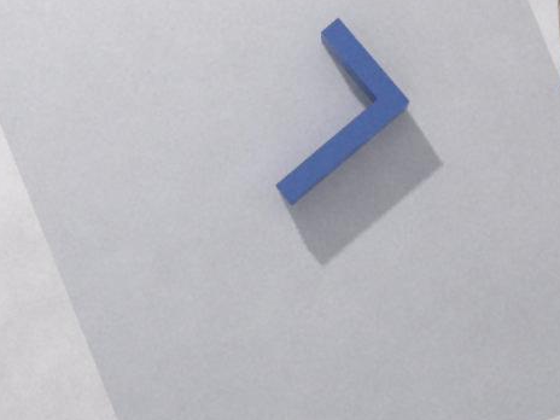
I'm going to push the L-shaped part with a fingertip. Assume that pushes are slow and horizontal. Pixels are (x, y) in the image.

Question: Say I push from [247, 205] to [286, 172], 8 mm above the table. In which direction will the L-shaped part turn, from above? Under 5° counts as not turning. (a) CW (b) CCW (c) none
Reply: c
